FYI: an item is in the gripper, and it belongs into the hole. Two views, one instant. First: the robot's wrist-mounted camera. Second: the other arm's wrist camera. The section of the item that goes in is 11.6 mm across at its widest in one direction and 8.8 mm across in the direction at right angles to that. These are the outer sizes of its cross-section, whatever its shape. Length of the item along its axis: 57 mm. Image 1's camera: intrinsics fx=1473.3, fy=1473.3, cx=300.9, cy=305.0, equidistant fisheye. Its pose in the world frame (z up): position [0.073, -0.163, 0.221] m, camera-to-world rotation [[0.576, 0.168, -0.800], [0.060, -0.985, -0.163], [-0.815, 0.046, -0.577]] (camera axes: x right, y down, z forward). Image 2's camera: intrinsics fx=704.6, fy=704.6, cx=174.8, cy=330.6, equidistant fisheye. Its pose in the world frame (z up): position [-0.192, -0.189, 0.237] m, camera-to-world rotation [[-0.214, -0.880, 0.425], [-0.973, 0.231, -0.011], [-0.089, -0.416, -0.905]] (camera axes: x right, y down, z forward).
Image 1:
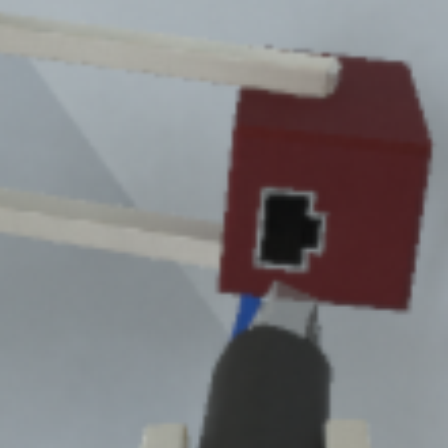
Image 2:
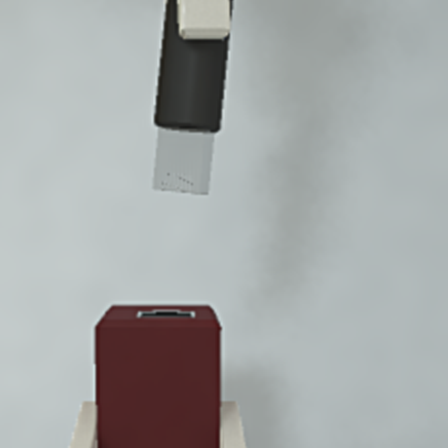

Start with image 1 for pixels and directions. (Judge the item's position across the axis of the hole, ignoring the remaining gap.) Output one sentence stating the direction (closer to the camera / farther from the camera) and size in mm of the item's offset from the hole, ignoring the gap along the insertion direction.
The item is 3 mm farther from the camera.
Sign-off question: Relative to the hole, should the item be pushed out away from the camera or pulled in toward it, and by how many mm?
In toward the camera, 3 mm
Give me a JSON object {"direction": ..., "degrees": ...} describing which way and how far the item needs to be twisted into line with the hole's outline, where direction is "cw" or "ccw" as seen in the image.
{"direction": "ccw", "degrees": 22}
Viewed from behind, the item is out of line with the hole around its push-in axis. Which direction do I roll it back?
Counterclockwise
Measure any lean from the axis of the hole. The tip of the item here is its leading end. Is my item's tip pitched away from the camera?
No.
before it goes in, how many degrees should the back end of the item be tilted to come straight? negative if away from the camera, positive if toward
+5°
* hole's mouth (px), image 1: (284, 229)
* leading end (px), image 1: (278, 320)
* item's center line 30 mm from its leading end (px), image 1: (264, 436)
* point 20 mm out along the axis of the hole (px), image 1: (282, 275)
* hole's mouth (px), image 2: (166, 314)
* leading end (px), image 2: (180, 192)
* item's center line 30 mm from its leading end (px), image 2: (193, 66)
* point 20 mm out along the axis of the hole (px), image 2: (166, 230)
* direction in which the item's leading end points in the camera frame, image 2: [-0.10, 0.98, 0.19]
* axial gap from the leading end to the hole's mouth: 29 mm
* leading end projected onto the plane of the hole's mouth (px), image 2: (180, 314)
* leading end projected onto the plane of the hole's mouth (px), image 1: (281, 249)
